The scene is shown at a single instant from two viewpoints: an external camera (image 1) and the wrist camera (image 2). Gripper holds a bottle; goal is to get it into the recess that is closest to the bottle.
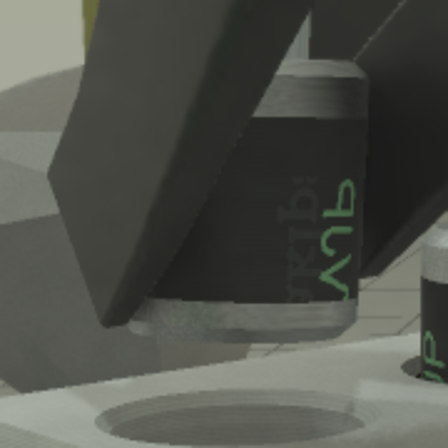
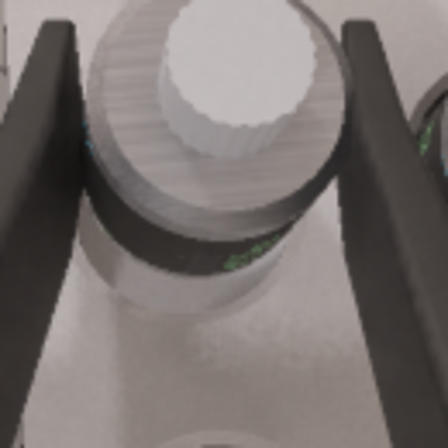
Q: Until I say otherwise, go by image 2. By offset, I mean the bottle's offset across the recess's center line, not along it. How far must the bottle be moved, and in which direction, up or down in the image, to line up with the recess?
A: 1.6 mm down

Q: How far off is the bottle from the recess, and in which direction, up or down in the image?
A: 1.6 mm up

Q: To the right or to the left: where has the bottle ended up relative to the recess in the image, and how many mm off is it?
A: To the right, 1.0 mm

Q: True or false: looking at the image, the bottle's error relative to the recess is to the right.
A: True

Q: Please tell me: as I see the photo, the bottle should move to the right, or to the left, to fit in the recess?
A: To the left

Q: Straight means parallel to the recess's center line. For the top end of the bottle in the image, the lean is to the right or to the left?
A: right
